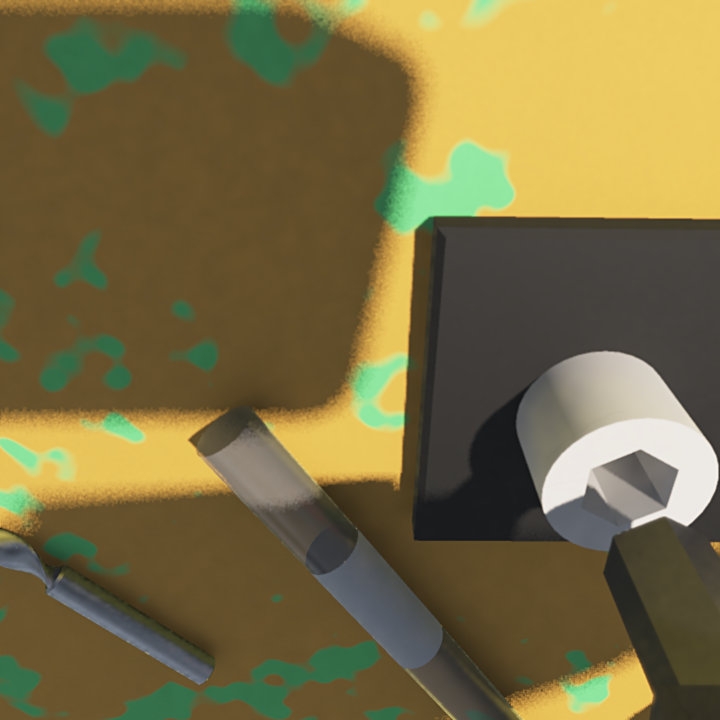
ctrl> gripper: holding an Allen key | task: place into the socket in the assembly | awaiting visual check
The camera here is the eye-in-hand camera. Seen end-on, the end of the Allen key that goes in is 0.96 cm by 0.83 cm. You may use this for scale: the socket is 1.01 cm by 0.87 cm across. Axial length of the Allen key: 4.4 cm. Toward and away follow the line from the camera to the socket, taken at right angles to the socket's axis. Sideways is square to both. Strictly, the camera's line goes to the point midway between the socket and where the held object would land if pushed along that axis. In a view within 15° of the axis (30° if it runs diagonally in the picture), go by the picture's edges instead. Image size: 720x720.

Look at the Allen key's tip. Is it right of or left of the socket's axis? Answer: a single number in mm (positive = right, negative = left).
-0.8

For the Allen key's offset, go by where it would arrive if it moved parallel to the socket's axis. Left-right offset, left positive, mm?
0.8 mm

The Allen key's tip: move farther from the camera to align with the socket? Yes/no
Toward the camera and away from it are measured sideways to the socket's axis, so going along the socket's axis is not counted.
no

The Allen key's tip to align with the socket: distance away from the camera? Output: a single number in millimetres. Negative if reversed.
-1.2

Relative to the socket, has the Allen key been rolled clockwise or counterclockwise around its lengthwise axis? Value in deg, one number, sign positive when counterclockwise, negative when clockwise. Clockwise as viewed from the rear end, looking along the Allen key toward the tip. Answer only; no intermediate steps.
1

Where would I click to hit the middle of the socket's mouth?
(629, 489)

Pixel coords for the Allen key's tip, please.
(650, 549)

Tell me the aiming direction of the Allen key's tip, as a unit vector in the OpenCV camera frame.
[-0.02, -0.52, 0.85]

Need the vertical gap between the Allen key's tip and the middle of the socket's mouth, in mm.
6.6

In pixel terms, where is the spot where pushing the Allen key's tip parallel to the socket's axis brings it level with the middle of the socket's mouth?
(625, 500)

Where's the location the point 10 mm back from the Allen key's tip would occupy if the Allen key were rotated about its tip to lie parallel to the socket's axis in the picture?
(698, 644)

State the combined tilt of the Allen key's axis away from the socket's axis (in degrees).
1
